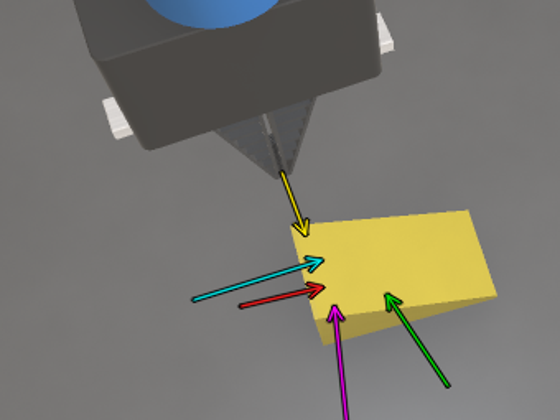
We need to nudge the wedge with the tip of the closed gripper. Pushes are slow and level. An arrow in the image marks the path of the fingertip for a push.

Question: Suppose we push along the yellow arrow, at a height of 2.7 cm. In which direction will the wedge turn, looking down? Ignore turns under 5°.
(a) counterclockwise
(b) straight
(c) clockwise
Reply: a
